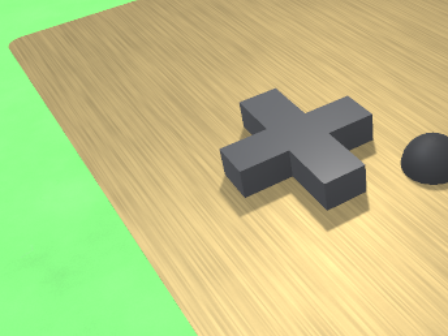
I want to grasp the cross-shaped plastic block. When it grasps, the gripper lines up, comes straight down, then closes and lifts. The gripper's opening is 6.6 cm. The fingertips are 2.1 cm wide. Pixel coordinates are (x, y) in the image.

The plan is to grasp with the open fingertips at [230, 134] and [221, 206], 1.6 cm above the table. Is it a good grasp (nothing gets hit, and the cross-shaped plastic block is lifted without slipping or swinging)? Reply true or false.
false
